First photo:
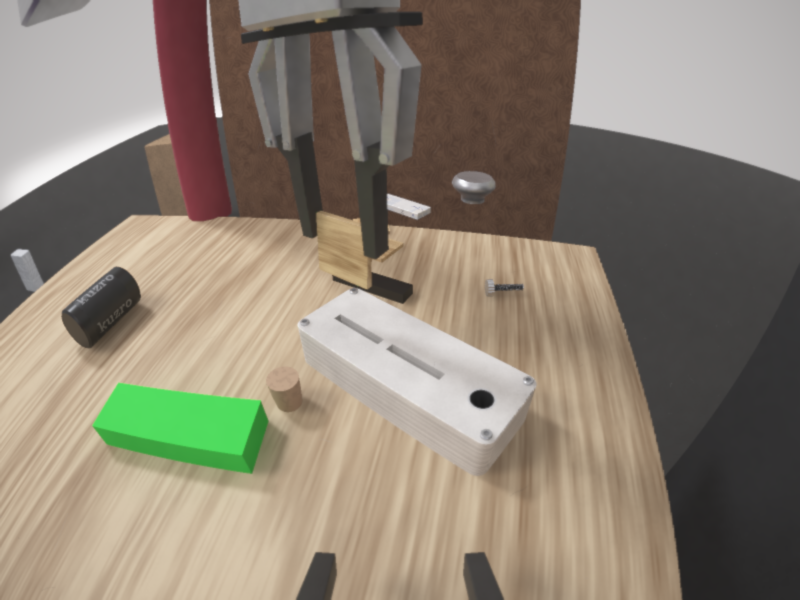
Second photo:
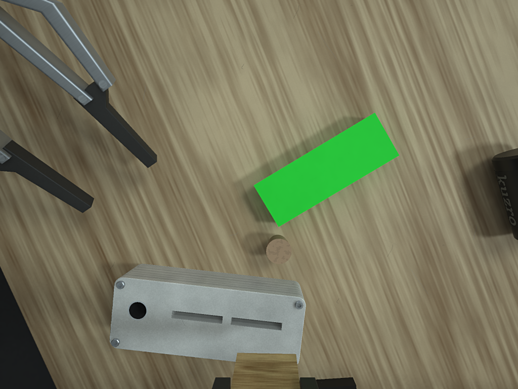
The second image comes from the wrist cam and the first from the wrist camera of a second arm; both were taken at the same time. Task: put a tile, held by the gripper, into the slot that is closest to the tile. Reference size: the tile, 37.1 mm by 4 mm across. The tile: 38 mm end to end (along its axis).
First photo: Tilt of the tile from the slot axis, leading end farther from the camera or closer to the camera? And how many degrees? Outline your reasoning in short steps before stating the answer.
Leading end at (344, 277)
30 mm back along its center line: (343, 231)
If it were straight, that would be at (339, 232)
The difference has a component of 0.8 px farther from the camera
At about 0.8 px/mm, that's 0.8 / 0.8 = 1.0 mm
Its tail end leans asin(1.0 / 30) = 2° that way, so its leading end points closer to the camera
So: 2° closer

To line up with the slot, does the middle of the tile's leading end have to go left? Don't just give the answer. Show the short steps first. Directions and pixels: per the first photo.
Leading end at (344, 277), slot at (358, 328)
Gap along the axis ≈ 35.0 mm
Pushed straight in, it lands at (349, 323)
Its miss has a component of 8.1 px left
Scale that way ≈ 1.57 px/mm
Offset = 8.1 / 1.57 = 5.2 mm
So: No

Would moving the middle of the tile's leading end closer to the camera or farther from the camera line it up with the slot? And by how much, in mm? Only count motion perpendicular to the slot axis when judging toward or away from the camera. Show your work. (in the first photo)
The first photo: leading end at (344, 277), slot at (358, 328)
The second photo: leading end at (266, 356), slot at (256, 323)
Let g be the gap along the axis, d the offset away from the first photo's camera, and s the offset to the right in the first photo
s ≈ -5.2 mm
In the first photo it looks 30.5 mm out along the axis: 0.77 g + 0.64 d + 0.01 s = 30.5
In the second photo it looks 7.8 mm across the axis (right is positive): 0.73 d - 0.69 s = 7.8
Solving: g = 34.9 mm, d = 5.8 mm
So: 5.8 mm closer

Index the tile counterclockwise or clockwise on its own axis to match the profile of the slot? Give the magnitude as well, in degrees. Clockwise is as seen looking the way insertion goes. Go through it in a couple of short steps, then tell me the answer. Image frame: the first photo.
Across its leading end, its midline runs from (321, 268) to (369, 288)
Matched to the slot, that would run from (323, 267) to (366, 289)
So it's rolled about 6° counterclockwise
So: 6° clockwise

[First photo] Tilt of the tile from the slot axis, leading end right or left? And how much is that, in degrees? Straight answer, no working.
4° left

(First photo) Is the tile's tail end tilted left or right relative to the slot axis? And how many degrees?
4° right

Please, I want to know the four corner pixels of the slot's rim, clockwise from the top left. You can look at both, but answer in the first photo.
(333, 318), (340, 314), (384, 339), (377, 344)

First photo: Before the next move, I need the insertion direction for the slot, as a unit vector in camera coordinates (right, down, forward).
[0.01, 0.80, 0.59]

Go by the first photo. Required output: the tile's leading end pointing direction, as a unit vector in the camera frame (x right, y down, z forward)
[-0.05, 0.83, 0.56]

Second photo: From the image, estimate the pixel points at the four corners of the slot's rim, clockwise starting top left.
(231, 317), (282, 322), (281, 330), (230, 324)

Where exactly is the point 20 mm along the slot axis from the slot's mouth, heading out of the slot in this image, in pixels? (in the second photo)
(255, 340)

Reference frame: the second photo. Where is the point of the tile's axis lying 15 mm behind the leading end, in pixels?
(265, 375)

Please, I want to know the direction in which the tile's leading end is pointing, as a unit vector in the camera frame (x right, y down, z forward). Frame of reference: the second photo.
[0.03, -0.12, 0.99]

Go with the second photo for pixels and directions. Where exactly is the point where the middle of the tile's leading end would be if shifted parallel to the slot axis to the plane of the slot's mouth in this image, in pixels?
(266, 324)
